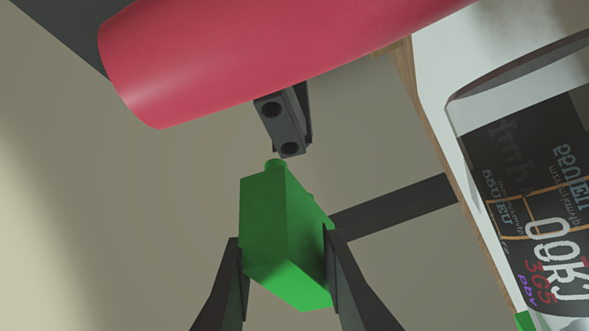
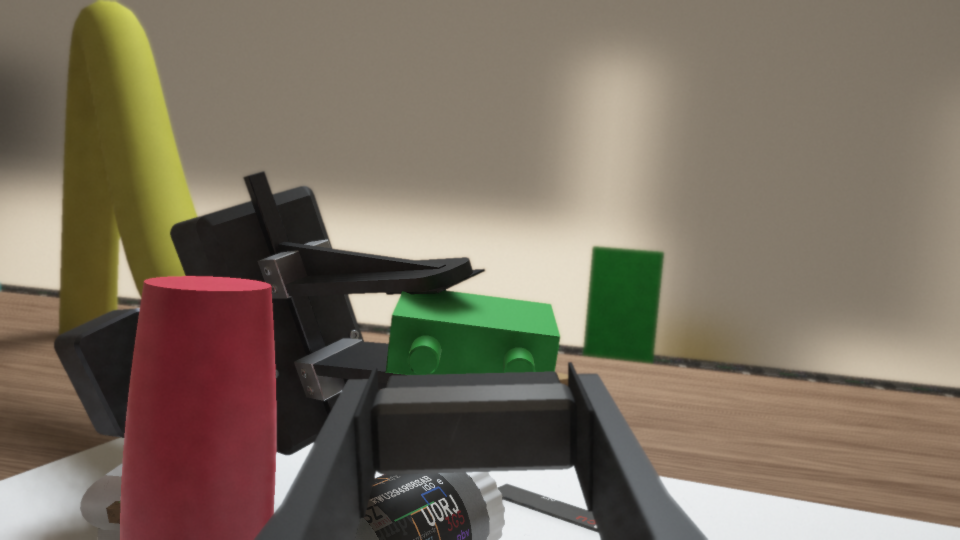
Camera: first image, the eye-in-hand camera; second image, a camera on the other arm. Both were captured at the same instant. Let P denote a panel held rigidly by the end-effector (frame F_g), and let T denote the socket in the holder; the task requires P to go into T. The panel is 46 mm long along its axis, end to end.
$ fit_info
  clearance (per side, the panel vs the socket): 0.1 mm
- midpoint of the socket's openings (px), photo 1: (281, 130)
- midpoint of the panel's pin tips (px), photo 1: (290, 181)
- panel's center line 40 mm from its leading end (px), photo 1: (294, 273)
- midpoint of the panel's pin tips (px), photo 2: (471, 367)
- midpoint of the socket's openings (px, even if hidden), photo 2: (473, 398)
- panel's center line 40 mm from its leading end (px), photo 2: (474, 324)
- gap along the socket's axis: 29.7 mm
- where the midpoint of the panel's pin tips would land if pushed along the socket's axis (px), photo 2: (472, 407)
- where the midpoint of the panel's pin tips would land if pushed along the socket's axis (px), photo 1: (285, 128)

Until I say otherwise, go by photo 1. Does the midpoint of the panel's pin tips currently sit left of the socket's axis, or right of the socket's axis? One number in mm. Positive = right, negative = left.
1.9

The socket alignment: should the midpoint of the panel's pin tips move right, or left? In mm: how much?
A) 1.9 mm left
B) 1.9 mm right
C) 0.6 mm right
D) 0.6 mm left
A

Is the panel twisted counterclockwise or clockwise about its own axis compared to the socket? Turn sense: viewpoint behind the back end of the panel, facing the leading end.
counterclockwise

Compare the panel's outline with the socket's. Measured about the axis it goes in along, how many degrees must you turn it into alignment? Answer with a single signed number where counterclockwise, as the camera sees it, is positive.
-9 degrees

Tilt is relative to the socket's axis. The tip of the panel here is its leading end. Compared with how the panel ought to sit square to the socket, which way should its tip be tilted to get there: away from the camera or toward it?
Away from the camera

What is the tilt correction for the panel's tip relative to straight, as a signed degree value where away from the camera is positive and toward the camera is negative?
+2°

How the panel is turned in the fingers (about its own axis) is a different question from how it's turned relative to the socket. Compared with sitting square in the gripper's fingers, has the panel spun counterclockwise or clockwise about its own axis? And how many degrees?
counterclockwise, 24°

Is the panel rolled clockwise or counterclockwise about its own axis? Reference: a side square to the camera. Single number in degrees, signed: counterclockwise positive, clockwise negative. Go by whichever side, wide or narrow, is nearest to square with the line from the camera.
23

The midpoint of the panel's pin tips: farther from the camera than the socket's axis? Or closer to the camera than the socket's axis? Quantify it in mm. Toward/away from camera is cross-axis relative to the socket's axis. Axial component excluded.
closer, 0.9 mm

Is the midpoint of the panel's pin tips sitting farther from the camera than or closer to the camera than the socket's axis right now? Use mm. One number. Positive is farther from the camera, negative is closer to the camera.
-0.9

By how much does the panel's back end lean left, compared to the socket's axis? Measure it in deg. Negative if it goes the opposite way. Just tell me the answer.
2

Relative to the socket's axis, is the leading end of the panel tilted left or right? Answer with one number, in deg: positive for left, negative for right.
-2

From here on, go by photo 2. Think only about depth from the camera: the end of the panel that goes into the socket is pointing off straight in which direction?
Away from the camera

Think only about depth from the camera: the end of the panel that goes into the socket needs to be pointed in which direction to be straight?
Toward the camera

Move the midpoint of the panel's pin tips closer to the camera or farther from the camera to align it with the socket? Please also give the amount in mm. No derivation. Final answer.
closer, 2.1 mm

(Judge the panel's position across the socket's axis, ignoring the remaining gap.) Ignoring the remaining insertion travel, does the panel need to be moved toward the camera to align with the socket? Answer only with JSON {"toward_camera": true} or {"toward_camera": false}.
{"toward_camera": true}

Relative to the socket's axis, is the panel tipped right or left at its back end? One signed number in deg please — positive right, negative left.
2

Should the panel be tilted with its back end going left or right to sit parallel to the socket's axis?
left
